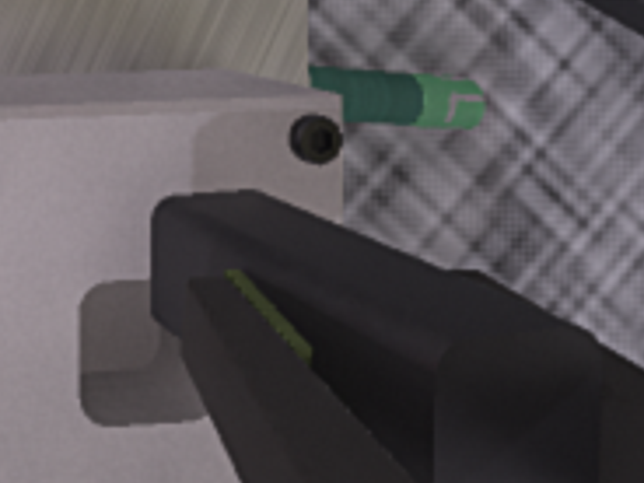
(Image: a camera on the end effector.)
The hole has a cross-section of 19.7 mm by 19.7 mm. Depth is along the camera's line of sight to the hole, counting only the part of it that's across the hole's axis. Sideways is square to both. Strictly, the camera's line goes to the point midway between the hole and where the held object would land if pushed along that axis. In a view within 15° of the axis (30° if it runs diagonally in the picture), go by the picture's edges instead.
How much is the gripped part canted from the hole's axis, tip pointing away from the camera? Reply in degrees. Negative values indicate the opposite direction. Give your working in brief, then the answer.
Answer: Tip at (211, 258)
30 mm back along its center line: (402, 364)
If it were straight, that would be at (375, 354)
The difference has a component of 29.4 px away from the camera
At about 9.47 px/mm, that's 29.4 / 9.47 = 3.1 mm
Its tail end leans asin(3.1 / 30) = 6° that way, so its tip points toward the camera
=> -6
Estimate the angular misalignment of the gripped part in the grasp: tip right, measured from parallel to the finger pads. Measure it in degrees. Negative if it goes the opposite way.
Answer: -9
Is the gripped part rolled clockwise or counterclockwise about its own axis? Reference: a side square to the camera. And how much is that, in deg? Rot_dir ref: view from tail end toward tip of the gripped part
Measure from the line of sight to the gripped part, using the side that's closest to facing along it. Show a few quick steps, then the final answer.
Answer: Across its tip, its midline runs from (210, 324) to (211, 191)
Square to the camera, that would run from (180, 318) to (242, 198)
So it's rolled about 30° counterclockwise
=> counterclockwise, 30 deg
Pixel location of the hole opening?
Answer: (149, 351)
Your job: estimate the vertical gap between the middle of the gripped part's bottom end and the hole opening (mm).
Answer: 6.8 mm
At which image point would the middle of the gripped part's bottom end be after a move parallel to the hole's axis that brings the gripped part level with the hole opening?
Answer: (184, 242)
